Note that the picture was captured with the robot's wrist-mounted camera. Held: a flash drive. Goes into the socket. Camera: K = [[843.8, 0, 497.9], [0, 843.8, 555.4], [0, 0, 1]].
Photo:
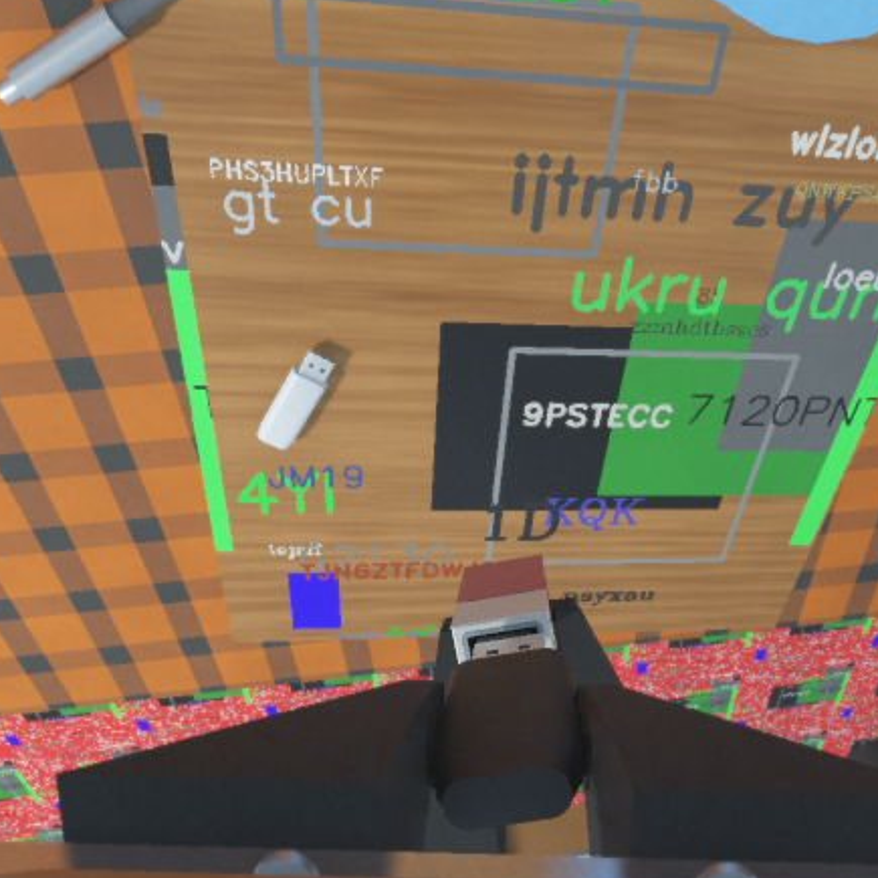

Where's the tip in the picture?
(511, 650)
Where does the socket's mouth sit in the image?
(504, 644)
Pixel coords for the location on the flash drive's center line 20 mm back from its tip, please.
(509, 698)
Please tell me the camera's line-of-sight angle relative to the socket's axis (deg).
20 degrees
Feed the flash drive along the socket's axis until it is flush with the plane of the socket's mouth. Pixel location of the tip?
(511, 644)
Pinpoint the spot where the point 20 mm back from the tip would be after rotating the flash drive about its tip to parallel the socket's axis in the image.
(510, 698)
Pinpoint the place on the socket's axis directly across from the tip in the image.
(503, 650)
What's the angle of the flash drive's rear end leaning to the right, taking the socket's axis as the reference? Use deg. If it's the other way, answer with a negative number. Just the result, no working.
0
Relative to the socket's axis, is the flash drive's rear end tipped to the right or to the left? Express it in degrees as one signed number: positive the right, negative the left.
0
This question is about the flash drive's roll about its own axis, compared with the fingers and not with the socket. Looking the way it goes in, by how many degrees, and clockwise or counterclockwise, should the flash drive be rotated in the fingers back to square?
It should be rotated 11° clockwise back to square.
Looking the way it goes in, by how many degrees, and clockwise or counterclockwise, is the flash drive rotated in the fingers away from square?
It's rotated 11° counterclockwise away from square.
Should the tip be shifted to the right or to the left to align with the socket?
left
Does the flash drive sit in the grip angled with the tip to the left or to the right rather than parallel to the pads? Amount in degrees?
0 degrees
